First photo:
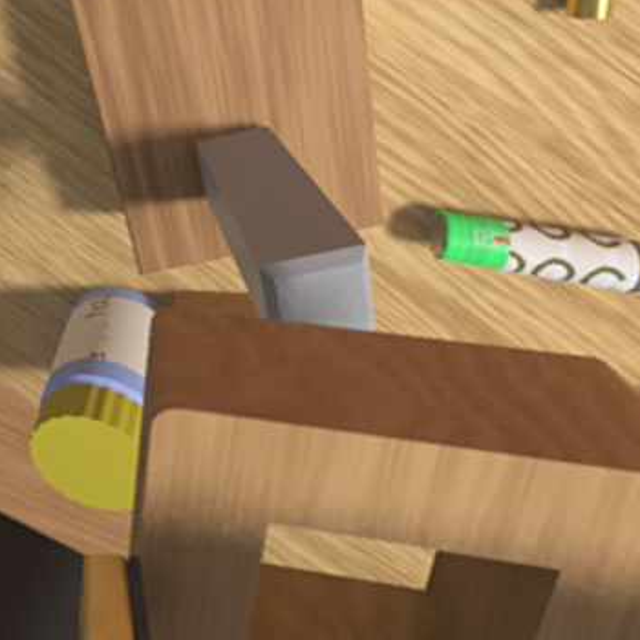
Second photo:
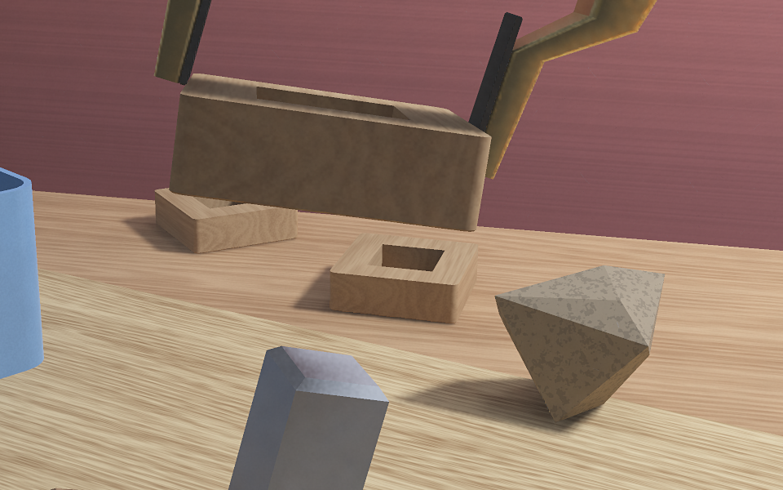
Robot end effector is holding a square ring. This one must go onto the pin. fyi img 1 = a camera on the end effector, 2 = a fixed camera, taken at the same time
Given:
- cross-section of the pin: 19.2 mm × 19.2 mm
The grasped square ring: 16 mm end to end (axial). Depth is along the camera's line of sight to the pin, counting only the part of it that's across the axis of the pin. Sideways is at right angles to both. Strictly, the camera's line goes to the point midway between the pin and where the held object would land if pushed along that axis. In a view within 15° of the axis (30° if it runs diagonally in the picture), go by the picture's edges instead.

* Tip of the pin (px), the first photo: (323, 305)
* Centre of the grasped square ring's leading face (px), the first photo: (336, 496)
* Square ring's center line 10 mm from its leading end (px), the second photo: (325, 134)
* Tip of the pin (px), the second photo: (329, 366)
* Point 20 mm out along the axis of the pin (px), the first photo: (378, 396)
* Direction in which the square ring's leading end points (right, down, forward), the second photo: [-0.15, 0.97, 0.19]
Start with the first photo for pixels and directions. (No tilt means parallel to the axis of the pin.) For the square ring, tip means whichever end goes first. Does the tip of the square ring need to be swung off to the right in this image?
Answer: No.
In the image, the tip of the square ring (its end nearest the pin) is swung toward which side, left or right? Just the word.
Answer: right
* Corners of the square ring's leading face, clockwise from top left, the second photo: (184, 152), (434, 185), (478, 233), (167, 193)
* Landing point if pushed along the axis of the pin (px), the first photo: (256, 316)
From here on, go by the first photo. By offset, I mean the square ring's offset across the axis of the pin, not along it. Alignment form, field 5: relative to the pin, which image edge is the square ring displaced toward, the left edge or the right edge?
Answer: Left edge
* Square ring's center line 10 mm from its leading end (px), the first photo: (363, 579)
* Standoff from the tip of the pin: 34 mm
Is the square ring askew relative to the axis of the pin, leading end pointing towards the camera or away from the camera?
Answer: Away
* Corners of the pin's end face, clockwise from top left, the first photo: (274, 280), (361, 262), (369, 330), (286, 346)
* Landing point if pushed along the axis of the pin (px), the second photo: (271, 357)
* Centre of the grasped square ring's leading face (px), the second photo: (317, 189)
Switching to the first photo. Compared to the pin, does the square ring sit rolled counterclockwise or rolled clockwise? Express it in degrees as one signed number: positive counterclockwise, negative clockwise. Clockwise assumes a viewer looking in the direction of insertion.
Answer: -17
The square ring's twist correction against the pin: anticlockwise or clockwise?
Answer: The twist correction is anticlockwise.
